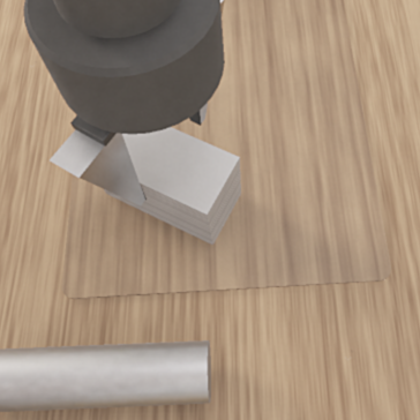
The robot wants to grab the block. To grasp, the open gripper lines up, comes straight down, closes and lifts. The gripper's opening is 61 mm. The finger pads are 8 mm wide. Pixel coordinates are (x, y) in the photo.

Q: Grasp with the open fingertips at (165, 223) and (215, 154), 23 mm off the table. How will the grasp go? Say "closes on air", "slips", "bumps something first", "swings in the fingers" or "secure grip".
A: secure grip
